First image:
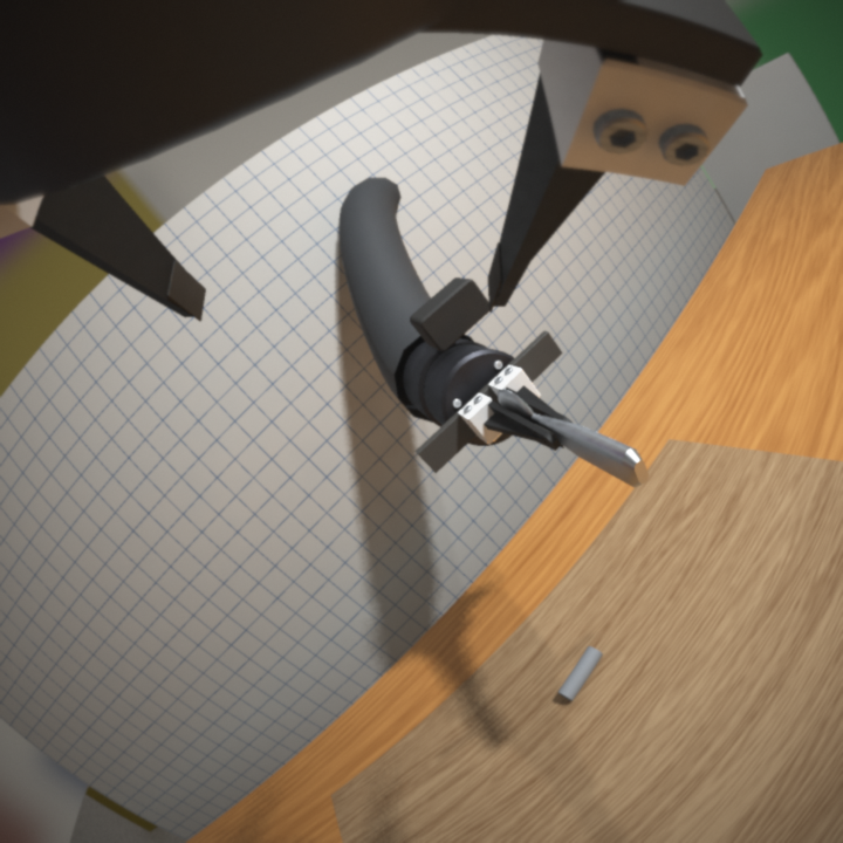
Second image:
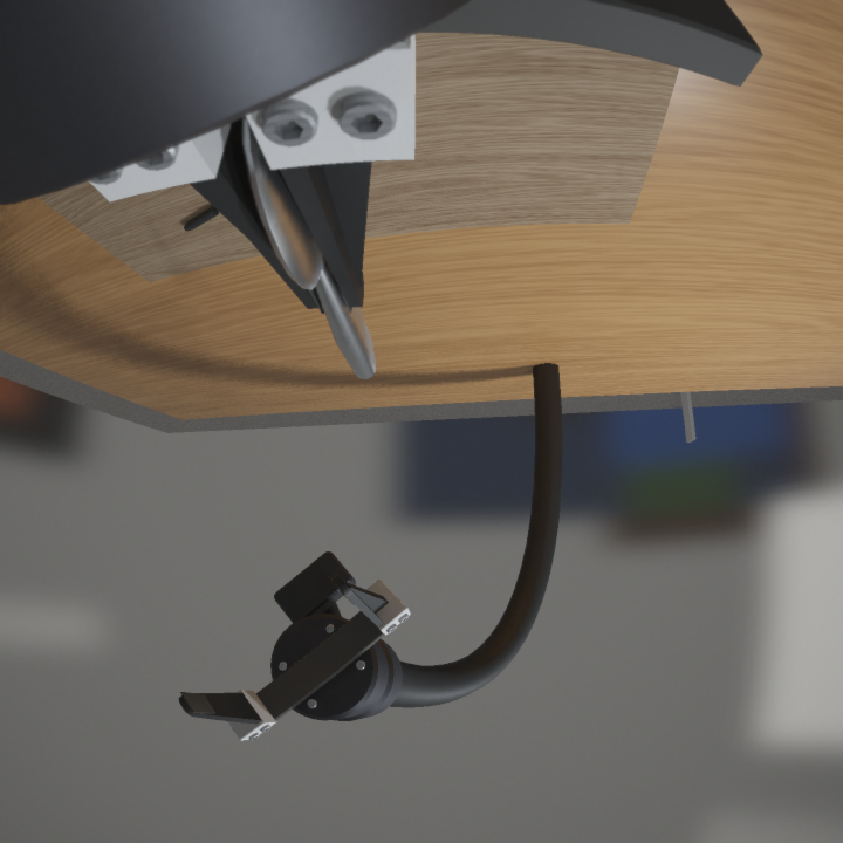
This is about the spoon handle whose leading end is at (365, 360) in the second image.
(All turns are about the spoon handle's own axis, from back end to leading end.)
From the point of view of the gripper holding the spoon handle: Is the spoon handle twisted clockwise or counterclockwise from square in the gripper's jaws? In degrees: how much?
counterclockwise, 8°

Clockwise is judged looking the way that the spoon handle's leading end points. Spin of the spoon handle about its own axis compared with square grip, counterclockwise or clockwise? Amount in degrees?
counterclockwise, 8°

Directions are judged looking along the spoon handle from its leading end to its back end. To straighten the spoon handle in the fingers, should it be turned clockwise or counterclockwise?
counterclockwise

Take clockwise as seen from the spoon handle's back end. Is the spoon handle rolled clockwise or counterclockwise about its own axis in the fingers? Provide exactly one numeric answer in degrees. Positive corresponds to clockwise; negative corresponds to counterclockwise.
-8

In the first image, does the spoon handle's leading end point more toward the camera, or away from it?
toward
